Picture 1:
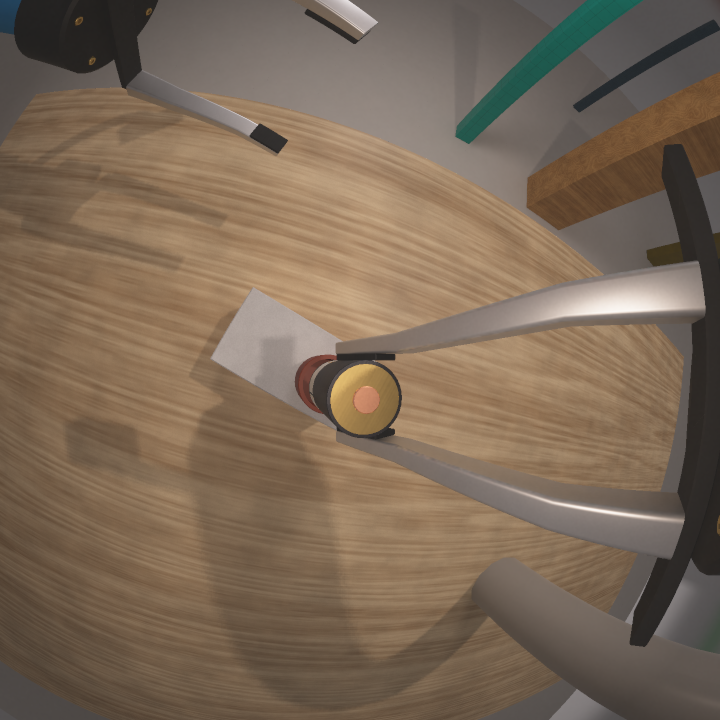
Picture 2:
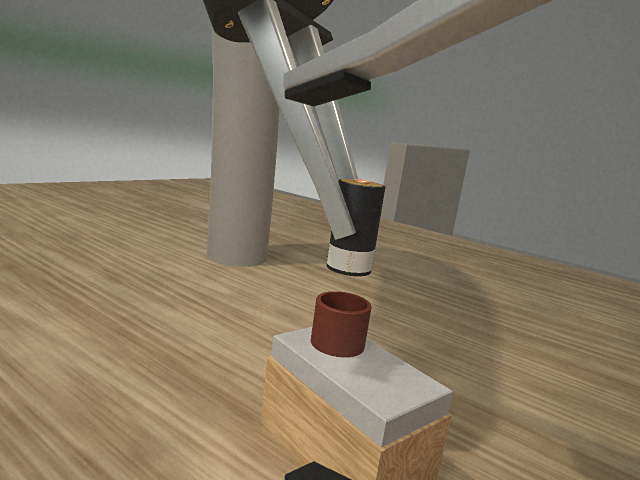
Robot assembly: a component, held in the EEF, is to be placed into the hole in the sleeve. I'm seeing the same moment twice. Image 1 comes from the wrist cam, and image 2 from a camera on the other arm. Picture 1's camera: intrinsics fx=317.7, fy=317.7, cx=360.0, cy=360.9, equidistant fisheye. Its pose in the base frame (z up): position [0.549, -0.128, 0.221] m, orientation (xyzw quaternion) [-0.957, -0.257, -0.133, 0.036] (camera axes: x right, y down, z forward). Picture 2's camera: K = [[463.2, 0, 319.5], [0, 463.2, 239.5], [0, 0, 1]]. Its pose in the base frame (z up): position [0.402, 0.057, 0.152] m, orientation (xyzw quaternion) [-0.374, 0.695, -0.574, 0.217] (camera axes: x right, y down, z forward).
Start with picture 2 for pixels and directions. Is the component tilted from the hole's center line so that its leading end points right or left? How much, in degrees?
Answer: 0°
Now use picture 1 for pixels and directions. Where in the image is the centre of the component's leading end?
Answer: (335, 387)
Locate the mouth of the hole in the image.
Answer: (328, 384)
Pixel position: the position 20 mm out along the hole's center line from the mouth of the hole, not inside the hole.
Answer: (335, 387)
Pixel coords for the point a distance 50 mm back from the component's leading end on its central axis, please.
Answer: (365, 399)
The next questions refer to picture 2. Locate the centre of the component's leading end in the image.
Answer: (348, 269)
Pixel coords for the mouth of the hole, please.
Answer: (343, 301)
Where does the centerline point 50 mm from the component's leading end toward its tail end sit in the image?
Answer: (362, 182)
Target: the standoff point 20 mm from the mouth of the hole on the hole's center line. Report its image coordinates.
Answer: (348, 269)
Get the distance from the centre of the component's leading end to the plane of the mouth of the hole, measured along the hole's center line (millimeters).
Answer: 20.1 mm
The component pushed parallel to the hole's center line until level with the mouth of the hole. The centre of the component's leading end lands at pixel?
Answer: (343, 301)
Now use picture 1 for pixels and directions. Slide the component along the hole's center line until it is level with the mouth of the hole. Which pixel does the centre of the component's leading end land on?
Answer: (328, 384)
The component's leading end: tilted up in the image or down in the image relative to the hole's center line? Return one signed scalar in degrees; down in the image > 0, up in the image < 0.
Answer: 0
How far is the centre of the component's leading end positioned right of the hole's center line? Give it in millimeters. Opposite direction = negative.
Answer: 0.1
